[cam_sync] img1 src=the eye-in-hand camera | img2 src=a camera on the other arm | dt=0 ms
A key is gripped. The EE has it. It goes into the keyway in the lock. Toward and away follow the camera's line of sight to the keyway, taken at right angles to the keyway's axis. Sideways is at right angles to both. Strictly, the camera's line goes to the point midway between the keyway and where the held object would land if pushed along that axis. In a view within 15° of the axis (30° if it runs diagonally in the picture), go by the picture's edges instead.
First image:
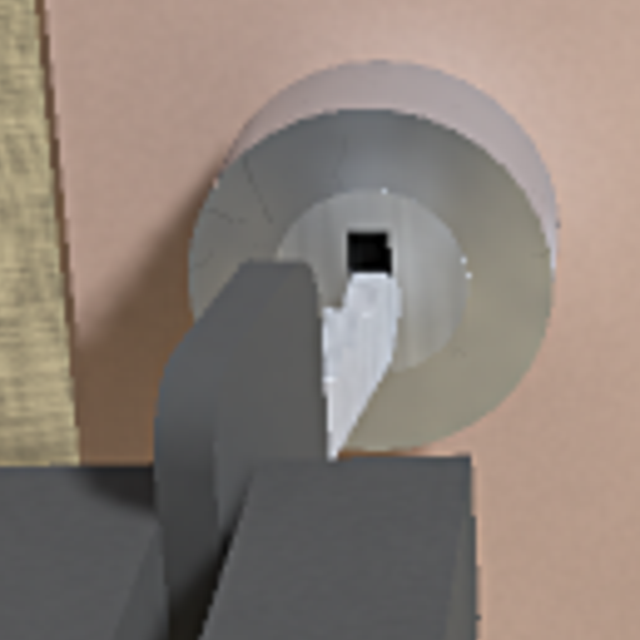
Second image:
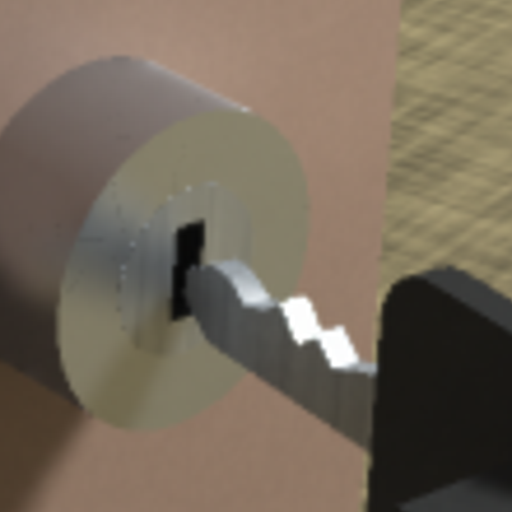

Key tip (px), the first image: (383, 296)
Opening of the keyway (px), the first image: (371, 283)
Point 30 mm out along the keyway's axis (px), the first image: (318, 476)
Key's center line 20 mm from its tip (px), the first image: (309, 414)
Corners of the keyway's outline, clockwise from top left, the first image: (346, 230), (389, 230), (395, 334), (352, 335)
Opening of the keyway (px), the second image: (187, 270)
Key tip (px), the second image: (197, 279)
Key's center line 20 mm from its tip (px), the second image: (374, 398)
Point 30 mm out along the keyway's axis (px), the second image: (501, 444)
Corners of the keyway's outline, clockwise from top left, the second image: (175, 227), (205, 218), (198, 312), (168, 323)
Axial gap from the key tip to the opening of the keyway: 0 mm
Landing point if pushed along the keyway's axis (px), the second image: (194, 278)
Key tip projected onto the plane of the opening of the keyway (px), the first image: (383, 294)
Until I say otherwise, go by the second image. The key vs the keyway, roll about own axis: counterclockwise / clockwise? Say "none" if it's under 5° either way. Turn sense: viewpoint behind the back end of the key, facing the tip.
none
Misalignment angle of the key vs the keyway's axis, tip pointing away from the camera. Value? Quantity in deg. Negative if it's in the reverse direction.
6
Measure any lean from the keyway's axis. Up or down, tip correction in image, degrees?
Down 3°
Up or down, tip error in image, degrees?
Up 3°
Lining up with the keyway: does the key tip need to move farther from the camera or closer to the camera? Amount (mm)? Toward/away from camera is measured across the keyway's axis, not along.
1 mm closer
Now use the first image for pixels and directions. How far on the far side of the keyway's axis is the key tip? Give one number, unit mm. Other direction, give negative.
1
